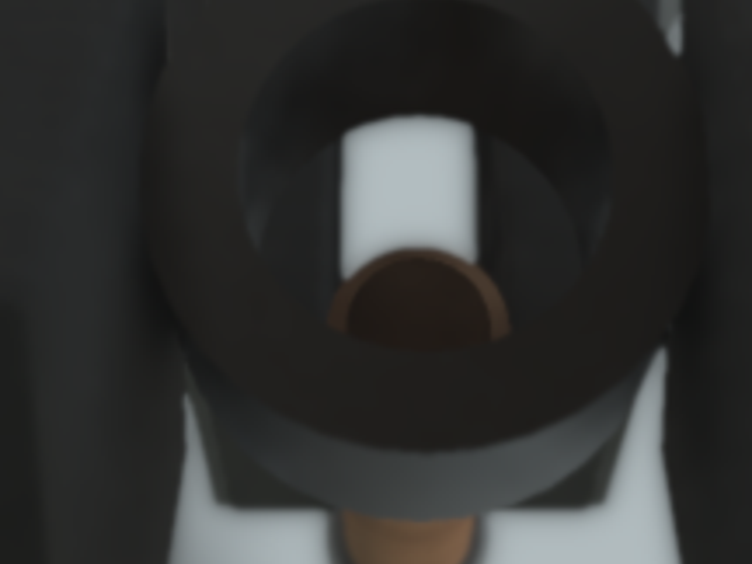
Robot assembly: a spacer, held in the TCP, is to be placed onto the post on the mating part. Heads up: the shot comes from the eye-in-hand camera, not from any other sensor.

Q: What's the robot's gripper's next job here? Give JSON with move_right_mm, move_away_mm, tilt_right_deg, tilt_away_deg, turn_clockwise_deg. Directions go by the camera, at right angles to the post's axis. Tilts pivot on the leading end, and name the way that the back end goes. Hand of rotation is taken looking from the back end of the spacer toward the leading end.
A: {"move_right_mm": 0.1, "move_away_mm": -1.7, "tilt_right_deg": 0, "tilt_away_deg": 0, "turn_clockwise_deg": 0}
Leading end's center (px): (419, 271)
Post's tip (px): (418, 327)
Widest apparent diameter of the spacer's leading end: 496 px
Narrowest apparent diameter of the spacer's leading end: 477 px
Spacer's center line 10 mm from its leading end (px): (424, 192)
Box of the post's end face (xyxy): [346, 258, 490, 398]
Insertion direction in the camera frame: [-0.01, 0.40, 0.92]
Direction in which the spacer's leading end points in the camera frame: [-0.01, 0.39, 0.92]
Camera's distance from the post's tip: 9.0 cm
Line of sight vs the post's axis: 14.9°
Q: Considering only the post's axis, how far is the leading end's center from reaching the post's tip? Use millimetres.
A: Unclear when looking along the axis: roughly 0 to 7 mm. A look from the side would help.
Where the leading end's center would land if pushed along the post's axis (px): (418, 288)
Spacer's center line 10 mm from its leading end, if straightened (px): (423, 192)
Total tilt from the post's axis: 0.1°
